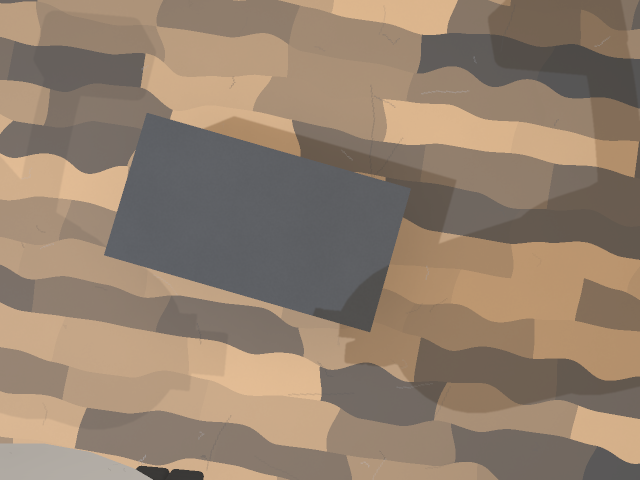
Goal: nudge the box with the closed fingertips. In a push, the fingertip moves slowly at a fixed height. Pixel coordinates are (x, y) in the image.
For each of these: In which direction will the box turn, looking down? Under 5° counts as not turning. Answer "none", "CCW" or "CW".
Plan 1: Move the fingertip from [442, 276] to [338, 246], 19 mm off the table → none
